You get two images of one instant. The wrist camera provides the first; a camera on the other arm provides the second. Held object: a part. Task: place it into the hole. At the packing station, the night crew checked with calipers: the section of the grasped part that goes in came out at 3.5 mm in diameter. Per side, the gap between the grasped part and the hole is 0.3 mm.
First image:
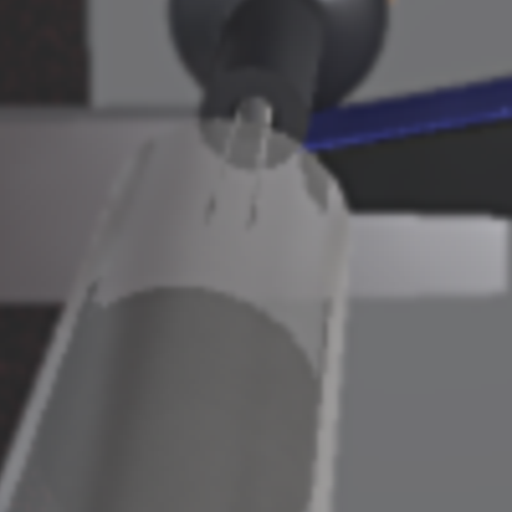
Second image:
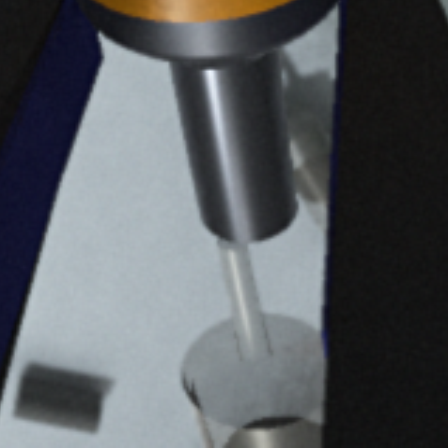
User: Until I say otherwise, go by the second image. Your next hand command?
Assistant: Shift the part 0.22 cm right. Then push it straight in.
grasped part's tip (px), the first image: (254, 112)
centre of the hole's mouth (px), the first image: (252, 119)
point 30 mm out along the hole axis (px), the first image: (216, 277)
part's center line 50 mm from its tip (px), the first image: (182, 428)
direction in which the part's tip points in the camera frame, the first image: [0.00, -0.28, 0.96]
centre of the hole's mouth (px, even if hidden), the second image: (248, 208)
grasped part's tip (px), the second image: (231, 240)
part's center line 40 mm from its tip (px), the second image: (274, 436)
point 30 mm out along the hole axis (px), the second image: (280, 373)
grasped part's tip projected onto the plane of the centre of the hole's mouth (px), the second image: (226, 214)
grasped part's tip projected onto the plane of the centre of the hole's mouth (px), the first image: (258, 95)
